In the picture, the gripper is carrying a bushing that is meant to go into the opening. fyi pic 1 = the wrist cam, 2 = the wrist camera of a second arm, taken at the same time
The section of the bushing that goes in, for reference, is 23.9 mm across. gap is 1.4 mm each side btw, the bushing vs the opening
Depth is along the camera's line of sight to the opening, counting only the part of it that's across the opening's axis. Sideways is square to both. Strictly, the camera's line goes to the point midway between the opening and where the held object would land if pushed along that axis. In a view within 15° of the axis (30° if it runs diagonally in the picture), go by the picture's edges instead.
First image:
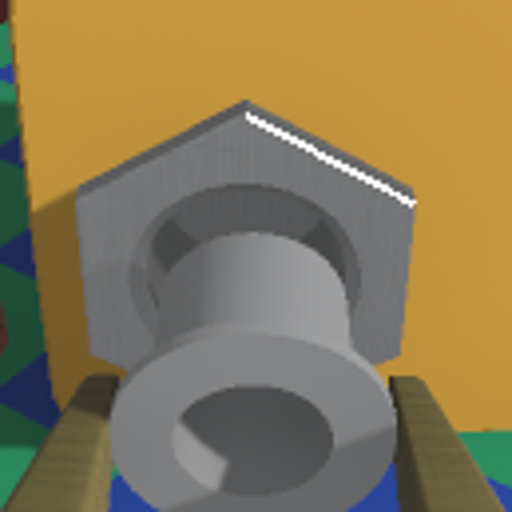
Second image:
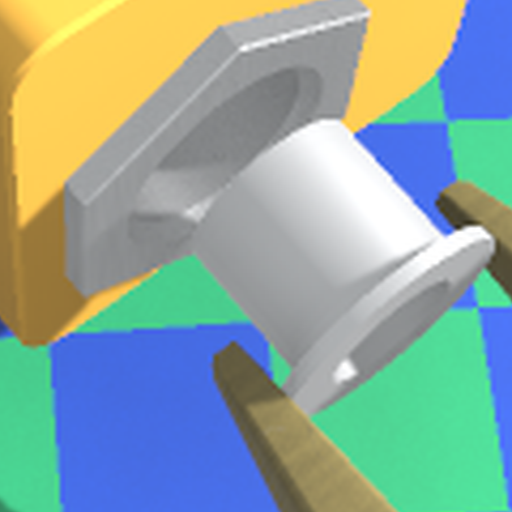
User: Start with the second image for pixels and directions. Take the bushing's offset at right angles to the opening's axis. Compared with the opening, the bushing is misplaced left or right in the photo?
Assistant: Right
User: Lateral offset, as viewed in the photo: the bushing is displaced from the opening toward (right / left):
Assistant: Right
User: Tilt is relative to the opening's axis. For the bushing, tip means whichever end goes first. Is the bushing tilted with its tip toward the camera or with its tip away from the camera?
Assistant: It's tilted 2° with its tip toward the camera.
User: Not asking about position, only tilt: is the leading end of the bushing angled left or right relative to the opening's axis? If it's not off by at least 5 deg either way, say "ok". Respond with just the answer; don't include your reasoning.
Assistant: ok
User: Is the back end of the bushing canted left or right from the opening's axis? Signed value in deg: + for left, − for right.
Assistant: 1
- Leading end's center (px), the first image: (252, 309)
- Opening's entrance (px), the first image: (245, 283)
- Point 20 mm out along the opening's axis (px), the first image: (243, 385)
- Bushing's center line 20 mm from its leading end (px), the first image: (252, 423)
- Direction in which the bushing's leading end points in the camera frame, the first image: [-0.03, -0.59, 0.81]
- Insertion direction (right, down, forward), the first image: [-0.03, -0.56, 0.83]
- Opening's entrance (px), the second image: (226, 157)
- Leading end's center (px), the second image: (267, 187)
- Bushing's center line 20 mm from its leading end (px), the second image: (374, 310)
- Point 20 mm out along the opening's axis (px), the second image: (333, 276)
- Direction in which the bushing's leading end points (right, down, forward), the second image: [-0.61, -0.76, 0.22]
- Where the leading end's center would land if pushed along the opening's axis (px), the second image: (233, 150)
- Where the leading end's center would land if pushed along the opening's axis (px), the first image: (252, 279)
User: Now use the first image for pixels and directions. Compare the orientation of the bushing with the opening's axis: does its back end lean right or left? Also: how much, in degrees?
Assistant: 0 deg
